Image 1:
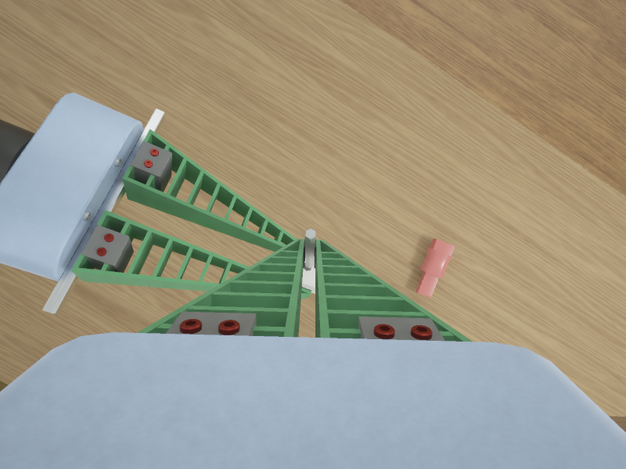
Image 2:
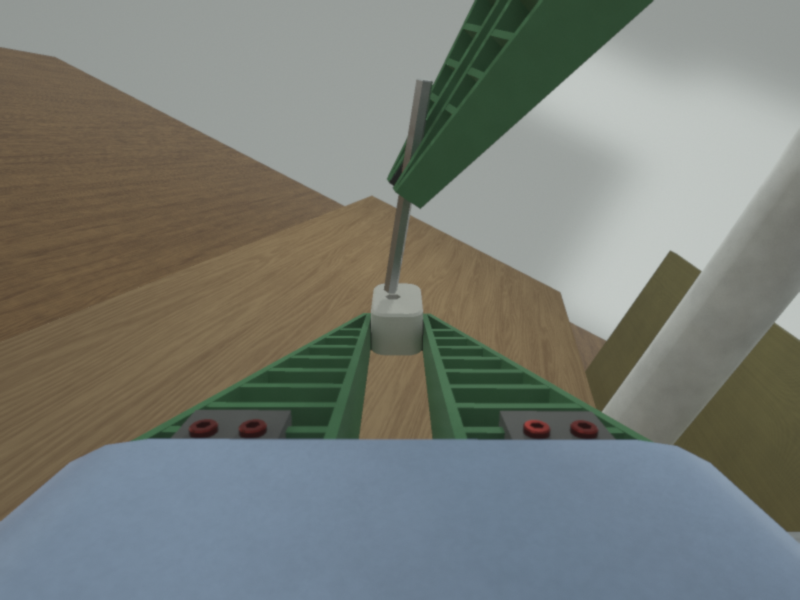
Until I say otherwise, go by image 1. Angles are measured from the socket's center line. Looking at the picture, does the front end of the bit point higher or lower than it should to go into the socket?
higher
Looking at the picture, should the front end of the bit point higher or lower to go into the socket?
lower
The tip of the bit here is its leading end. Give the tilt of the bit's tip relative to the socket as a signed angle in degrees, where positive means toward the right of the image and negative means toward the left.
+11°
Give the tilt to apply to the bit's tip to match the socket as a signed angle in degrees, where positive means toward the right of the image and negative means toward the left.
-11°
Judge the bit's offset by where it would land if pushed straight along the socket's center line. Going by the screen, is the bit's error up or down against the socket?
The error is up on the screen.
